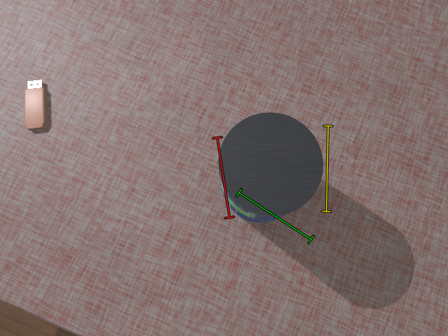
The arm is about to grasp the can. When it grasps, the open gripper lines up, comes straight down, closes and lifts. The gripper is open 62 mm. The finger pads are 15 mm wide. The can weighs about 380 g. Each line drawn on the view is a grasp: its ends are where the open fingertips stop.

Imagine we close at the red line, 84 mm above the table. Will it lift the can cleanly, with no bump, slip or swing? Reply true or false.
false
